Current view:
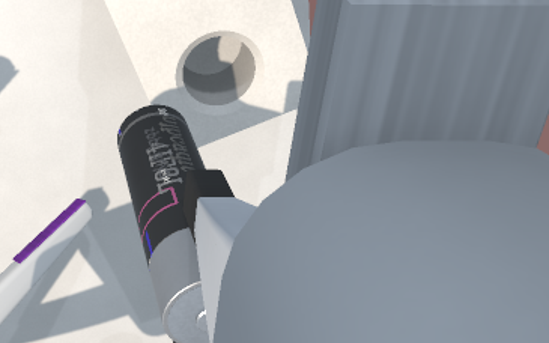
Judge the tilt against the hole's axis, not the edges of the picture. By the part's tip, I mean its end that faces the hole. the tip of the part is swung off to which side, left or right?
left

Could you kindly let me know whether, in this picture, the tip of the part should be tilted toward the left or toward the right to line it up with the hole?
The tip should be tilted toward the right.

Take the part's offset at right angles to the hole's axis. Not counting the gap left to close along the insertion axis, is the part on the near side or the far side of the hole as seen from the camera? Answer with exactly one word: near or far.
far

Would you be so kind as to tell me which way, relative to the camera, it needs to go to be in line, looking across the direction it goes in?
Toward the camera

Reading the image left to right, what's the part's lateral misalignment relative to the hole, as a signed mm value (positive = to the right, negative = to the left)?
-19.8 mm

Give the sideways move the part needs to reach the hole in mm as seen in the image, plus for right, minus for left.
+19.8 mm

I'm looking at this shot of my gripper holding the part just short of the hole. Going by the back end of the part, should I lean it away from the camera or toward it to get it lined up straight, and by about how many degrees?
Toward the camera, 8°

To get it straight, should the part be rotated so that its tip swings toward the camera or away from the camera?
Away from the camera
